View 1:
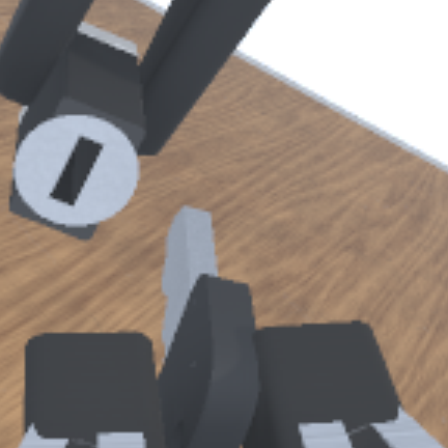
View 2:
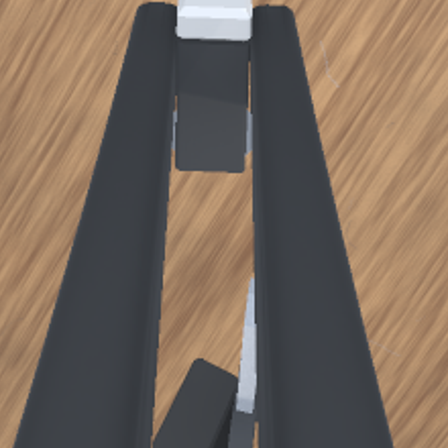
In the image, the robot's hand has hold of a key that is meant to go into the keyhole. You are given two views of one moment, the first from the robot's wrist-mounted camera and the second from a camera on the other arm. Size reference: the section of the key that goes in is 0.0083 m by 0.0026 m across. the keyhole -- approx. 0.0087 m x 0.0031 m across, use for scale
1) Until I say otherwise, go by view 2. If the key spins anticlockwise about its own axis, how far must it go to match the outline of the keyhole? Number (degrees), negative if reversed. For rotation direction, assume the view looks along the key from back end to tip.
-8
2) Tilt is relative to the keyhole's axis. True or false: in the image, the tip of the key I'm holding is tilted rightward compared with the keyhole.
True
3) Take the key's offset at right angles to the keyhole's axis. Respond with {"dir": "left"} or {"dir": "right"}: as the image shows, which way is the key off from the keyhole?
{"dir": "right"}
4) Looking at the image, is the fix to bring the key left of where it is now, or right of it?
The fix is to bring it left.
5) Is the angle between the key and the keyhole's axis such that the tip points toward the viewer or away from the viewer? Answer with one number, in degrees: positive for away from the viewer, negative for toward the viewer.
0
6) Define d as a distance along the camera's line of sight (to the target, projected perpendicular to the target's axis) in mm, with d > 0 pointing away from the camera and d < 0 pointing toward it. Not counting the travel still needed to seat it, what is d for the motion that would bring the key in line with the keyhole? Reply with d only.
8.1
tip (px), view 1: [183, 231]
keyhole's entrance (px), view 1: [76, 171]
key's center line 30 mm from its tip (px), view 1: [195, 406]
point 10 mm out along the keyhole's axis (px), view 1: [75, 211]
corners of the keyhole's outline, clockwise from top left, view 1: [79, 135], [104, 144], [73, 206], [48, 196]
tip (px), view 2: [257, 286]
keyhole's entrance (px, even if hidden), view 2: [212, 129]
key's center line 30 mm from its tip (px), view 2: [244, 419]
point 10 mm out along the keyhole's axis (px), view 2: [211, 179]
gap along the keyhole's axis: 22.2 mm
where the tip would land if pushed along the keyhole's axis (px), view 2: [263, 175]
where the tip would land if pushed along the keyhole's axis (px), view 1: [170, 137]
